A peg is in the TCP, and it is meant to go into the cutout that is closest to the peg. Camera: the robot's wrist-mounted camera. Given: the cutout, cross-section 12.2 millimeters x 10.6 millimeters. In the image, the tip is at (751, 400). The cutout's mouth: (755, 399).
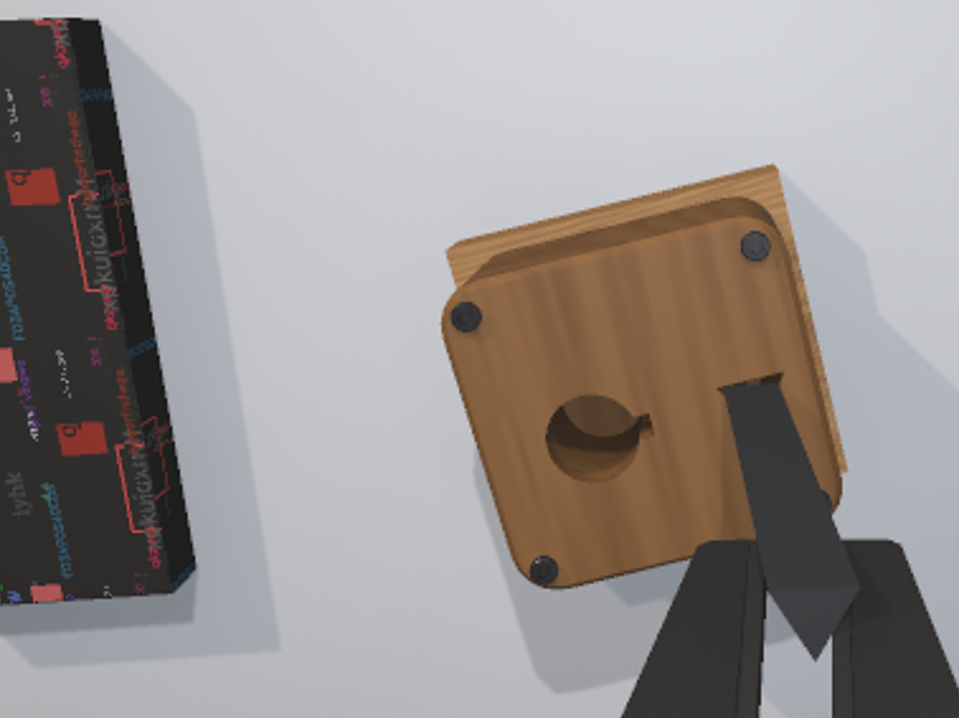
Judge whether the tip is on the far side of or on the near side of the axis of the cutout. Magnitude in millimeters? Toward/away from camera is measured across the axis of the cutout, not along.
0.6 mm to the near side
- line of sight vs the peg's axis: 17°
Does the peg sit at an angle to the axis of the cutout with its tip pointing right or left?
left
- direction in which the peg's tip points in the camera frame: [-0.09, -0.22, 0.97]
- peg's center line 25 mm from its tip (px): (764, 444)
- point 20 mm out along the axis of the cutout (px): (761, 434)
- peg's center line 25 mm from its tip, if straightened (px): (758, 445)
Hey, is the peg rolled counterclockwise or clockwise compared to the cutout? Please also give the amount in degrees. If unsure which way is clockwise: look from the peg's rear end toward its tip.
12° clockwise
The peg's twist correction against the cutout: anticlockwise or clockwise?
The twist correction is anticlockwise.
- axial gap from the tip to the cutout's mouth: 2.0 mm
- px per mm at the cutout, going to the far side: 5.4
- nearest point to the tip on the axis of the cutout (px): (755, 402)
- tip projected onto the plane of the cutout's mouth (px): (750, 397)
